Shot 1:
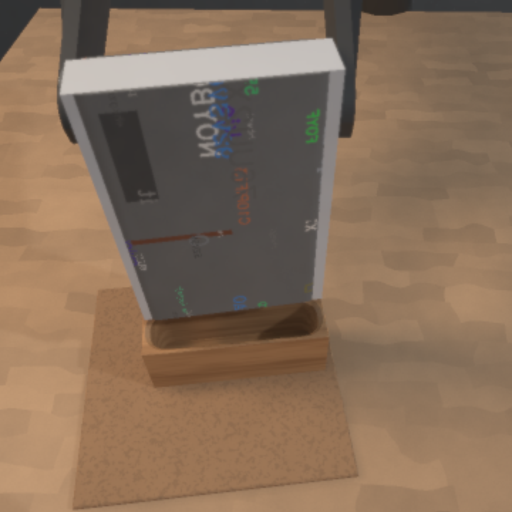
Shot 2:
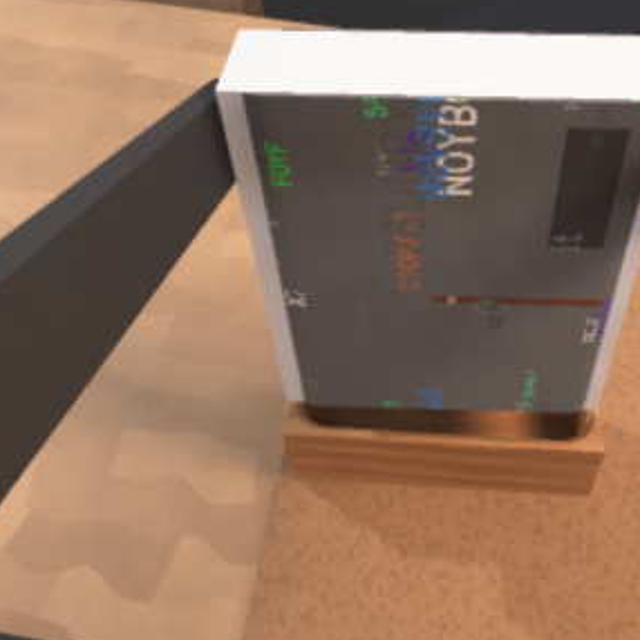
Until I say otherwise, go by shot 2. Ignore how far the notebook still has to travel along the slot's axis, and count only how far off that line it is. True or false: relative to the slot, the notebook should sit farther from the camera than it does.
True
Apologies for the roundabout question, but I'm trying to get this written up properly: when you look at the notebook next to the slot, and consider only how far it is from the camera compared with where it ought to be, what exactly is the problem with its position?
It's too close to the camera
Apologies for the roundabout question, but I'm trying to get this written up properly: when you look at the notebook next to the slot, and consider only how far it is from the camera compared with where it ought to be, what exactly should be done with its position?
Move it farther from the camera
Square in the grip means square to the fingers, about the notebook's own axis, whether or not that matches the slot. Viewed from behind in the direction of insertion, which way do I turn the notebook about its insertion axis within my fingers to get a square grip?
Clockwise
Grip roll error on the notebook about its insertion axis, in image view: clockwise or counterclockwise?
counterclockwise
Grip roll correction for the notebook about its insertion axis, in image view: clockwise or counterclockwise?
clockwise
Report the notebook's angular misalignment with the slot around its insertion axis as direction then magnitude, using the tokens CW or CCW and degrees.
CCW 2
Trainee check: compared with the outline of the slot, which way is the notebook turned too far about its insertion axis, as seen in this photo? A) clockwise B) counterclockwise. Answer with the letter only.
B
